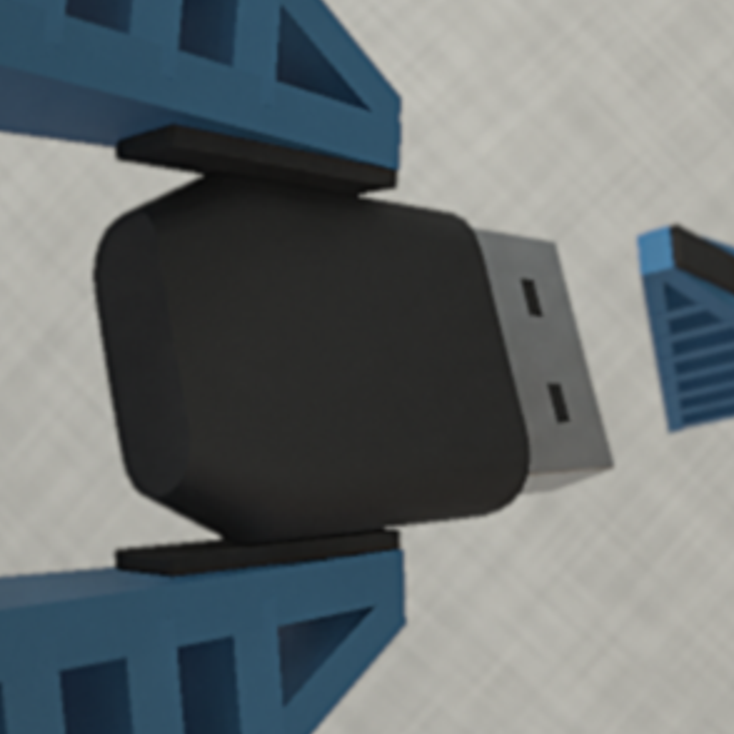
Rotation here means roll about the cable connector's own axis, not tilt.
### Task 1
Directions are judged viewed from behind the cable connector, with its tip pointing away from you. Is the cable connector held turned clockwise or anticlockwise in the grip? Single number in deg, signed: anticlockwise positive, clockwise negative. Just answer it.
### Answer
17
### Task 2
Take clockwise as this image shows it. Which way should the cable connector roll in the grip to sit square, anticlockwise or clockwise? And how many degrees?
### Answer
Clockwise, 17 degrees
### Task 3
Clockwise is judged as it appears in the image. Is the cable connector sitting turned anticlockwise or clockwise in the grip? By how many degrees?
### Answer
Anticlockwise, 17 degrees
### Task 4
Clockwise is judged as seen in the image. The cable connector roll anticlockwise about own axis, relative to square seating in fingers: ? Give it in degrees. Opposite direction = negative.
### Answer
17
